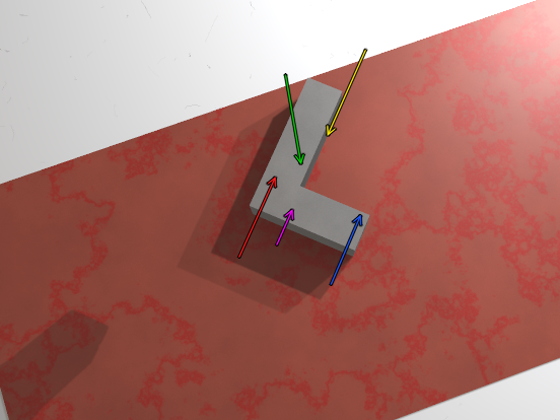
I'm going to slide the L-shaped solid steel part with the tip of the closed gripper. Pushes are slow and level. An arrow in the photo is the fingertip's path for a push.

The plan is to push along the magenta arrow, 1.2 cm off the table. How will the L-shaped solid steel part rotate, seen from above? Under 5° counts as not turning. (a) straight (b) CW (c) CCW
a
